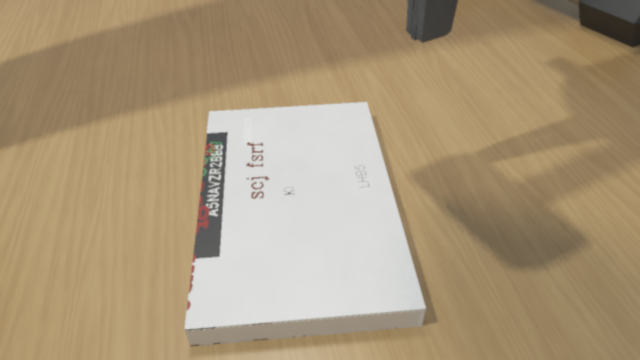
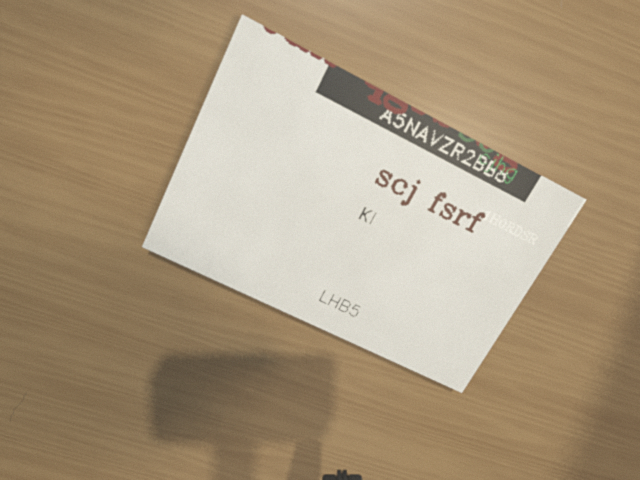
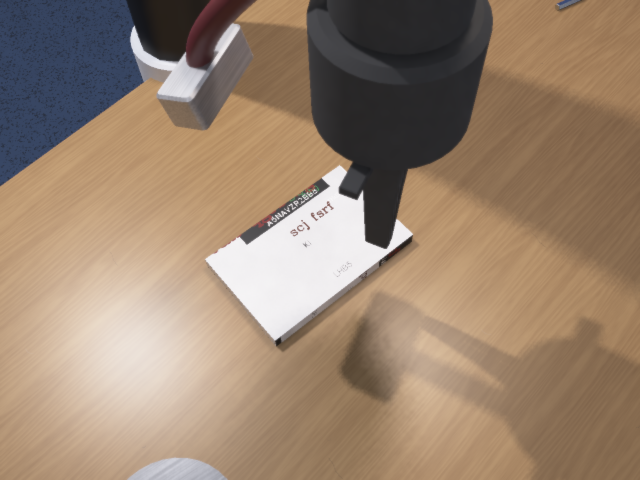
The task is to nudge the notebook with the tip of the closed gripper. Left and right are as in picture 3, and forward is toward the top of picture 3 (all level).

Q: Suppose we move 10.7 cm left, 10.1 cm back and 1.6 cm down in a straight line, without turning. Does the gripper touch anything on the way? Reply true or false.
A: false
